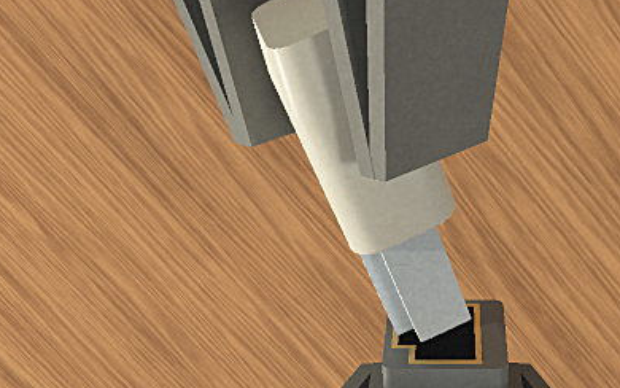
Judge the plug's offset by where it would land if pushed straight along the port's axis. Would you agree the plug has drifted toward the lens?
No
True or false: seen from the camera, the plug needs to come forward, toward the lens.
True
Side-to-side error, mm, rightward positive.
-1.5 mm
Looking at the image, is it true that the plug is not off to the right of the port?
Yes
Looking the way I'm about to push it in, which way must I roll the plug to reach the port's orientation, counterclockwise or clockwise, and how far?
Clockwise, 17.0°.
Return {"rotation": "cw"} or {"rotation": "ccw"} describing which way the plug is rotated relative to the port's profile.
{"rotation": "ccw"}
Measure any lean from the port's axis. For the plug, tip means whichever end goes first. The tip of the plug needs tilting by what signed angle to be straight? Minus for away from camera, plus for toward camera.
+5.6°
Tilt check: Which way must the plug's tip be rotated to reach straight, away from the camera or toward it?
The tip must be rotated 5.6° toward the camera.
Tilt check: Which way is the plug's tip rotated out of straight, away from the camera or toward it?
The tip is rotated 5.6° away from the camera.
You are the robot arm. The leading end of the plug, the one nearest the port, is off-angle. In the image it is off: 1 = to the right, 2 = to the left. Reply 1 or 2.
1
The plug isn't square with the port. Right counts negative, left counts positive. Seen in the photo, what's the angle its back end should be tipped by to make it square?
-17.8°
